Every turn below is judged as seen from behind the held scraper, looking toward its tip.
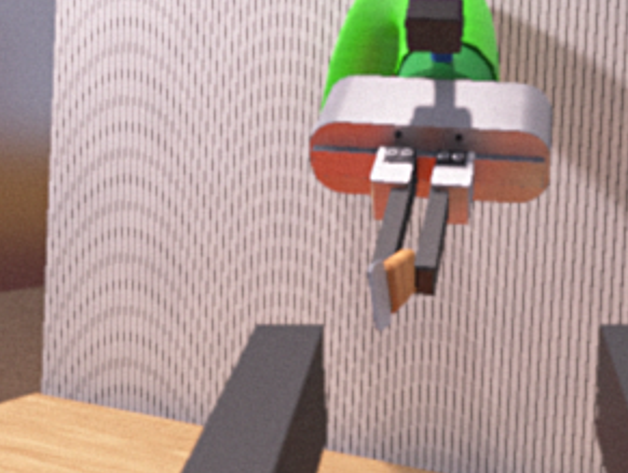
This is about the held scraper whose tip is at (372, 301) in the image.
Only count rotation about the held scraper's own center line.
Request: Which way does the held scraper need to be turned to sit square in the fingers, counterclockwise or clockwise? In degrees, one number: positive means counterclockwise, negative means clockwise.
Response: +11

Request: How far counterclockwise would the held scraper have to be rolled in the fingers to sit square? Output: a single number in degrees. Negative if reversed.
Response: +11
